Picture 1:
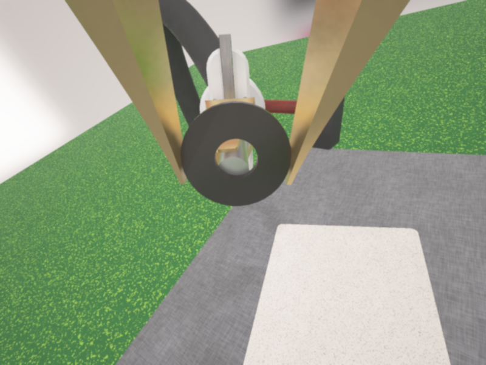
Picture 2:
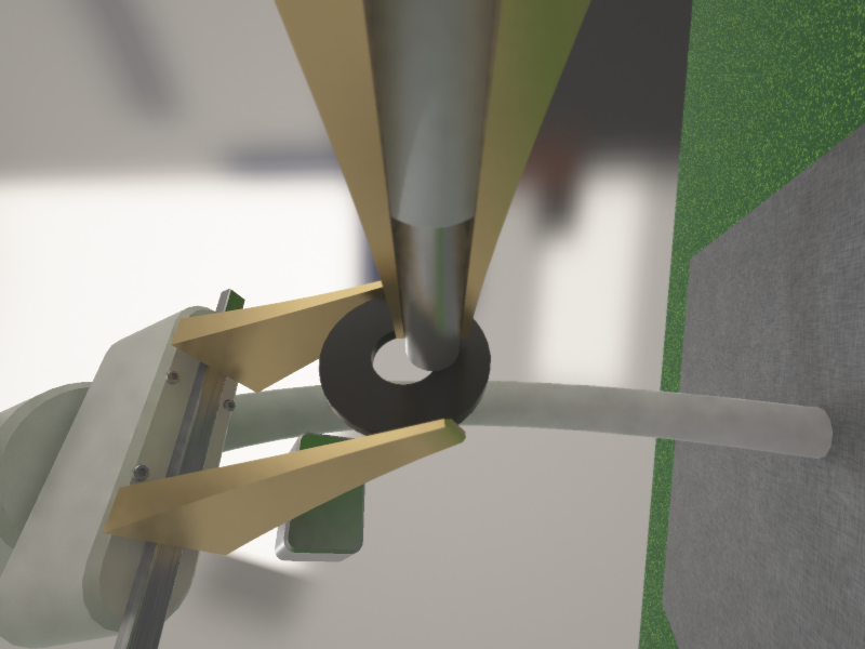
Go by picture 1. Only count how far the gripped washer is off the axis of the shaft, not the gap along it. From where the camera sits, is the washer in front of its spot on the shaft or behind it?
in front
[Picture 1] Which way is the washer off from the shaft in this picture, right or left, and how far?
Right, 1.2 mm
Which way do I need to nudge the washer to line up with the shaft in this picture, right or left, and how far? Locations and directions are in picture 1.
Left, 1.2 mm
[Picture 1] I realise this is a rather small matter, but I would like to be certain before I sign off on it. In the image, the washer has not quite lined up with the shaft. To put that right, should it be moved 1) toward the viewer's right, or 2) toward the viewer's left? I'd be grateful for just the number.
2
